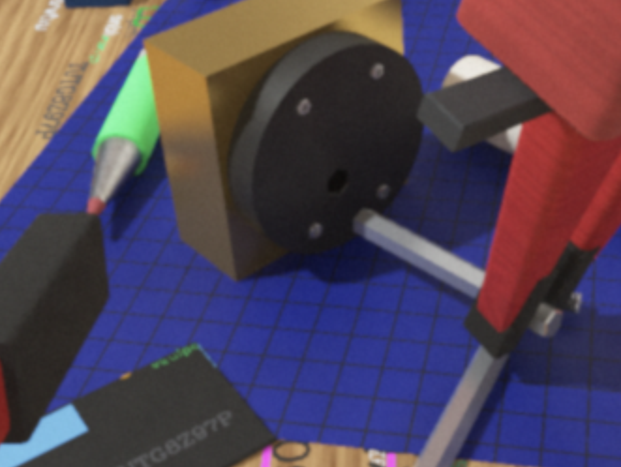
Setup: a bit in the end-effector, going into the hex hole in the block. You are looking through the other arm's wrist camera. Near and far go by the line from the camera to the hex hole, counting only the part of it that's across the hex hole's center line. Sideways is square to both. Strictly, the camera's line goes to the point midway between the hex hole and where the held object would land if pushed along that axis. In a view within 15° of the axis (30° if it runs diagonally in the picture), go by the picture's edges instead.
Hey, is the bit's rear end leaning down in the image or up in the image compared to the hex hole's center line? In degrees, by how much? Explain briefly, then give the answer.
Tip at [361, 220]
50 mm back along its center line: [492, 291]
If it were straight, that would be at [487, 300]
The difference has a component of 10.7 px up in the image
At about 3.81 px/mm, that's 10.7 / 3.81 = 2.8 mm
Its rear end leans asin(2.8 / 50) = 3° that way, so its tip points down in the image
Answer: Up, 3°

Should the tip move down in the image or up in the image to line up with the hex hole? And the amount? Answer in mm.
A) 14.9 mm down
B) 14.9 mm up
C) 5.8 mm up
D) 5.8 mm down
C

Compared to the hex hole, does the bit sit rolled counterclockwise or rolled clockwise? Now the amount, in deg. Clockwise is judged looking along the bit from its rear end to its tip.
Clockwise, 7°

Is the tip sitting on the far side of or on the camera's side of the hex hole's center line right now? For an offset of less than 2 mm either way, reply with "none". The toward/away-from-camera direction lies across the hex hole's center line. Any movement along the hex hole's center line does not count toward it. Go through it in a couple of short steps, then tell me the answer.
Tip at [361, 220], hex hole at [338, 182]
Gap along the axis ≈ 8.5 mm
Pushed straight in, it lands at [342, 208]
Its miss has a component of 17.0 px away from the camera
Scale that way ≈ 2.17 px/mm
Offset = 17.0 / 2.17 = 7.8 mm
Answer: Far side

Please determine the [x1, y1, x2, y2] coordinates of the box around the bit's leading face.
[353, 209, 369, 230]

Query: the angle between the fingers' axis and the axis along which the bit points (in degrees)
70°

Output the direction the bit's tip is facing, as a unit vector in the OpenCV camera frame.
[-0.73, -0.33, 0.59]

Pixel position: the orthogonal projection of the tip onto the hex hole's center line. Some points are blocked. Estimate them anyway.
[357, 194]

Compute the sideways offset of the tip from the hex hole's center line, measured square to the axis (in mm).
9.7 mm

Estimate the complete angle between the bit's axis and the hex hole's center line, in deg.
3°
